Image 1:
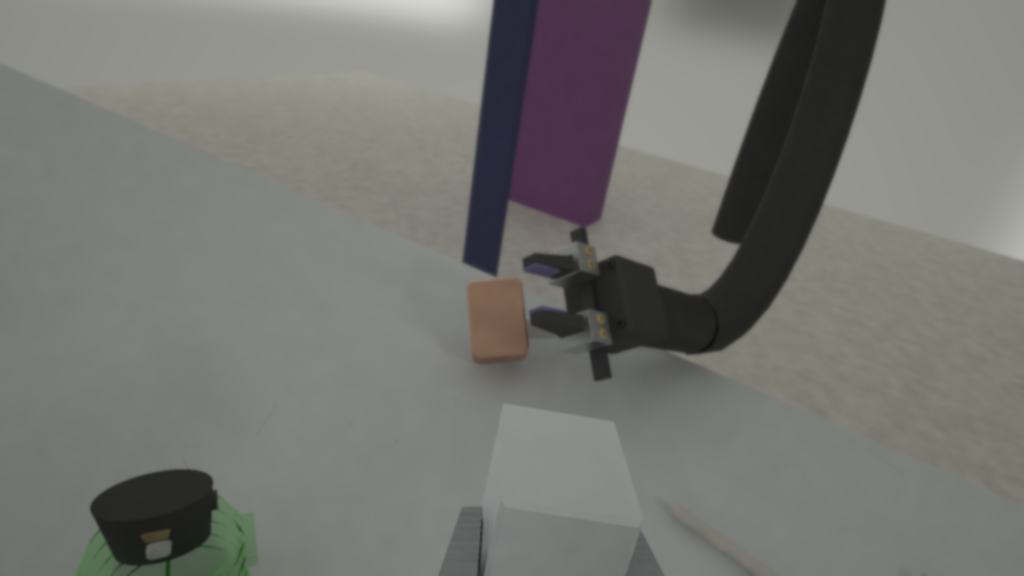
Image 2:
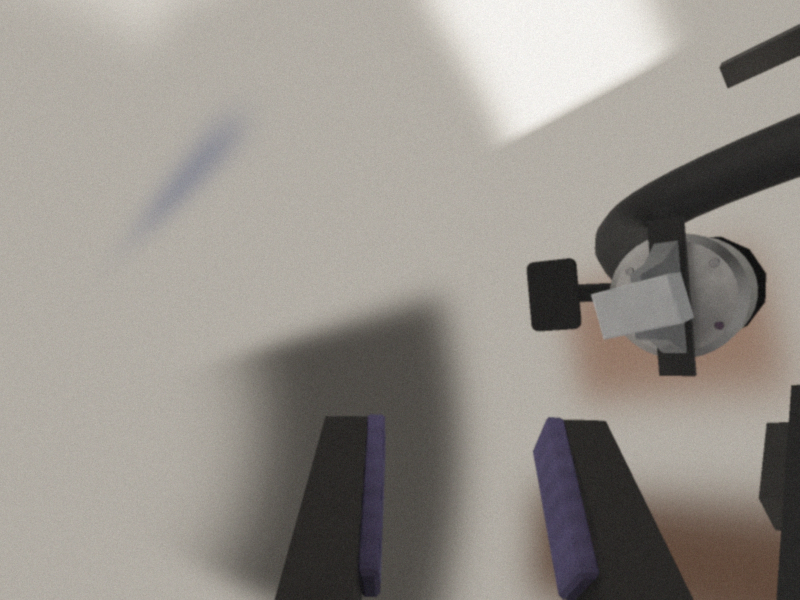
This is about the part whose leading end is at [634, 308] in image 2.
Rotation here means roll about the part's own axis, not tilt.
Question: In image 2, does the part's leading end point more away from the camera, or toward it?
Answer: Toward
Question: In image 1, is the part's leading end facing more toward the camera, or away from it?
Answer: Away
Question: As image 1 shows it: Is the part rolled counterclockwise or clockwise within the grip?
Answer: Clockwise
